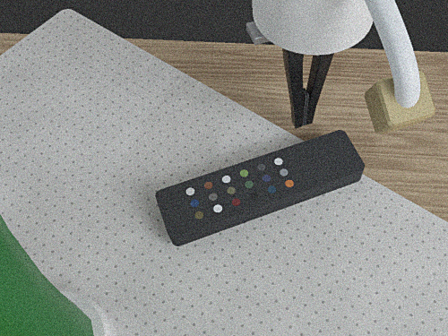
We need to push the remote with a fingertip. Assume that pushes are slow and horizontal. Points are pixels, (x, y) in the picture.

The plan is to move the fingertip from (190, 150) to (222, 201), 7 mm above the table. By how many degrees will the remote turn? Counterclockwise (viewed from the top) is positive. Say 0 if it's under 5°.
15

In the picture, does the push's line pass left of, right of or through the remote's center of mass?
Left of it

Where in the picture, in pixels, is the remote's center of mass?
(262, 185)

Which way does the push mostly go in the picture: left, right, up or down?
down
